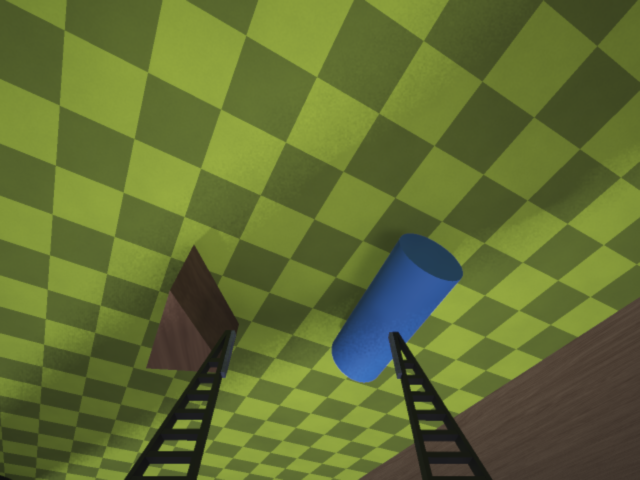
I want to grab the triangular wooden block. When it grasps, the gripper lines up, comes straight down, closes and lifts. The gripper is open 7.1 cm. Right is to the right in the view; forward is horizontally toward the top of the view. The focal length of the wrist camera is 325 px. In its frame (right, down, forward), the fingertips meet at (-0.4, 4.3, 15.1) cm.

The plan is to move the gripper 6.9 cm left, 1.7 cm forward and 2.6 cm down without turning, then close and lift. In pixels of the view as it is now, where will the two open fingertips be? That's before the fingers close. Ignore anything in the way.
(101, 269) and (245, 271)

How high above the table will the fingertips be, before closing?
1.8 cm

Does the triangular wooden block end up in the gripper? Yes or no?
Yes
